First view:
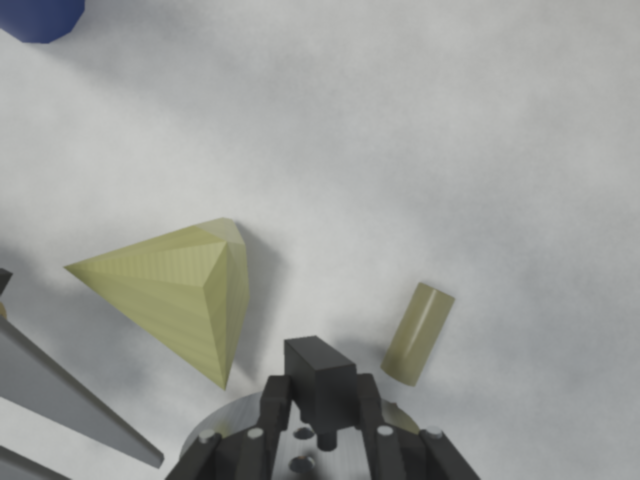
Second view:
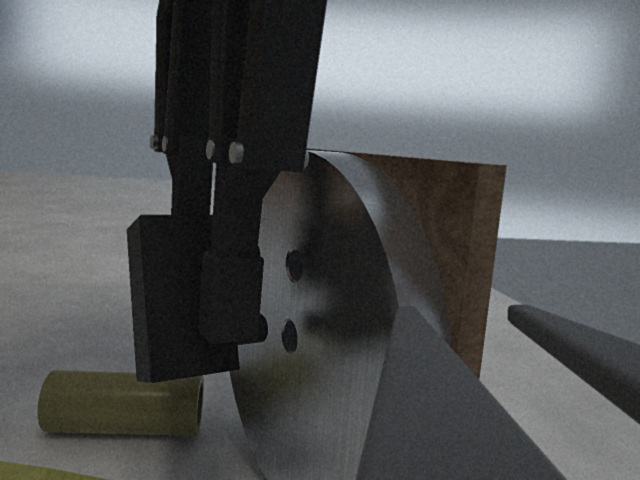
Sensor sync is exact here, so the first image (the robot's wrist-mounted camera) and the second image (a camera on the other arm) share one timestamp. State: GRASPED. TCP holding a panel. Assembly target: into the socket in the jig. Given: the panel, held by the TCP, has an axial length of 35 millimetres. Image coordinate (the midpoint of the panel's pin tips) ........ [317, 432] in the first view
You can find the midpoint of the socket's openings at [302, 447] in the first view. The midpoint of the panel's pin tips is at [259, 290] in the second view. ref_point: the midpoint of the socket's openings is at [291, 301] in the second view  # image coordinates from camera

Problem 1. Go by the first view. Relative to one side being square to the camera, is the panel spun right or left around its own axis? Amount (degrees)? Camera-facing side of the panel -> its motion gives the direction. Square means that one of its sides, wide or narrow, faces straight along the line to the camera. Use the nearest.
Right, 20°

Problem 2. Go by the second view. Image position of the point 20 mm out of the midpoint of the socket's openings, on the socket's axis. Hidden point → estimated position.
[228, 306]

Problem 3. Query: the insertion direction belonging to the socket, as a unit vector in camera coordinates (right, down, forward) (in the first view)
[0.02, 1.00, 0.01]

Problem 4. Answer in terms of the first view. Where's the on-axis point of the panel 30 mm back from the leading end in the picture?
[316, 362]

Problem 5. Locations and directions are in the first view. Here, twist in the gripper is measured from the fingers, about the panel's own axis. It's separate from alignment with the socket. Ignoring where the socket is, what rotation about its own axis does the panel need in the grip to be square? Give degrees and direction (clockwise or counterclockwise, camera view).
21° clockwise

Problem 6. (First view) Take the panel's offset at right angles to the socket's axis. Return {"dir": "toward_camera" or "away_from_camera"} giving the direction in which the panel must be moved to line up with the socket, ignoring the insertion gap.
{"dir": "away_from_camera"}

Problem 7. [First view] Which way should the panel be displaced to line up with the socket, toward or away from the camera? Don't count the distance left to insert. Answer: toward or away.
away

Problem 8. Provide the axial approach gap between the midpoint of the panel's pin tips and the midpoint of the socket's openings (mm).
8 mm

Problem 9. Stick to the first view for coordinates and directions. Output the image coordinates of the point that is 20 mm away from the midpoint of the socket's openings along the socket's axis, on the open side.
[301, 401]

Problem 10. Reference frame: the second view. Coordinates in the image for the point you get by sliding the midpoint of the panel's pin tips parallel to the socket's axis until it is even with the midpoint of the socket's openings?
[282, 289]

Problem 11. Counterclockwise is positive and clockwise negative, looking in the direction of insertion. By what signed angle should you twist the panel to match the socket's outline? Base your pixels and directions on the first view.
-21°

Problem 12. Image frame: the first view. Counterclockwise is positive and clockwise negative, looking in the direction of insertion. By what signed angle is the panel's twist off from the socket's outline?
+21°

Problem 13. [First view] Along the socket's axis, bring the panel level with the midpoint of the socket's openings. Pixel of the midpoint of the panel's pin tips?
[317, 450]

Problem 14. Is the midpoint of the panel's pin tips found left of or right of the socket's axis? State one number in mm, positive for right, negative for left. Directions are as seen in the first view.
6

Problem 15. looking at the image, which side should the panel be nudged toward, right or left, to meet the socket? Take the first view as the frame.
left
